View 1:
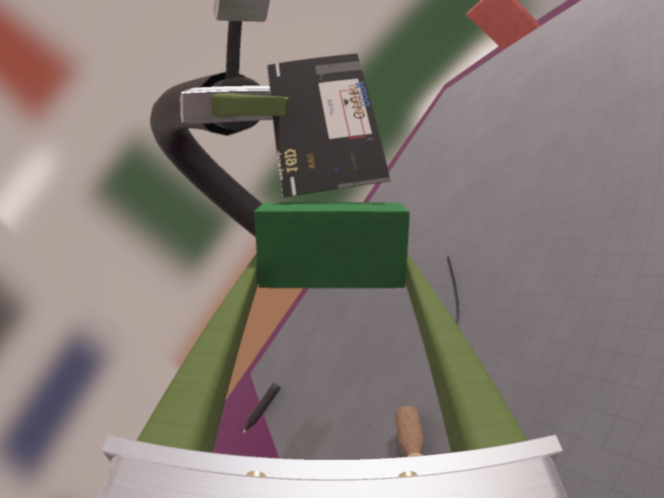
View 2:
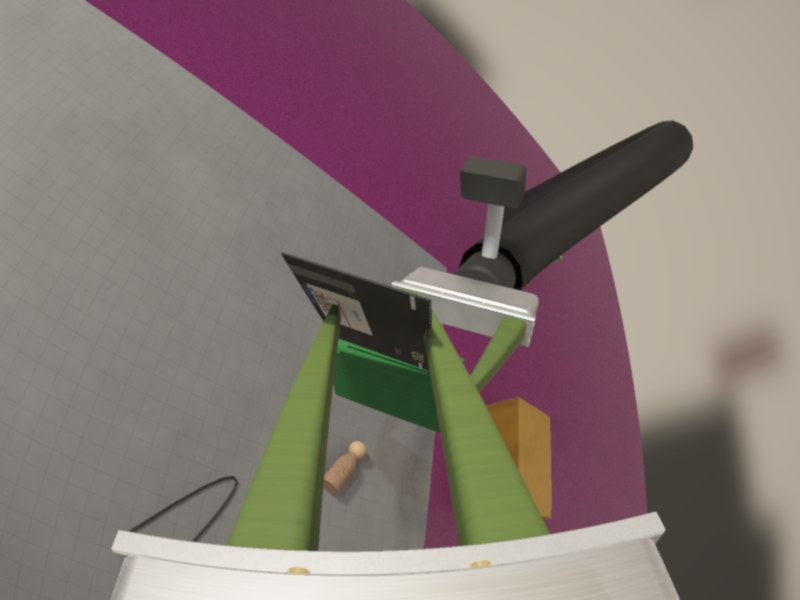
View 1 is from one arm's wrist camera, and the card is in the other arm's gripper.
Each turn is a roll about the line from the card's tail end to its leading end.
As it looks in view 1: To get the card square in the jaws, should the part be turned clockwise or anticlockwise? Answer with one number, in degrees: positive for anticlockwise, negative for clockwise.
-24
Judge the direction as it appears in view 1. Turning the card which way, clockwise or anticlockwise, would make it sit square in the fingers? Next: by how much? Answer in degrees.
Clockwise, 24°
